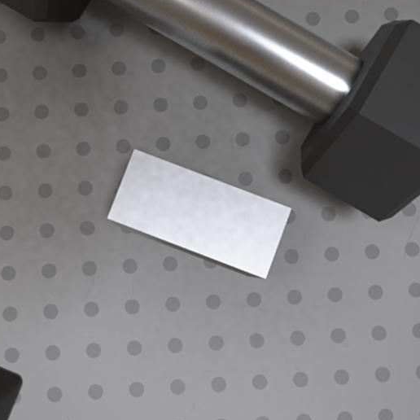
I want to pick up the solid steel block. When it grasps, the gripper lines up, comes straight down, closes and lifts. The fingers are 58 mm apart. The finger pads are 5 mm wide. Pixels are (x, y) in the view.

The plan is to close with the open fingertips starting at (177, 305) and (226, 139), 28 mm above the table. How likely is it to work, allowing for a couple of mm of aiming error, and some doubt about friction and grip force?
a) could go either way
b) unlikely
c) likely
c
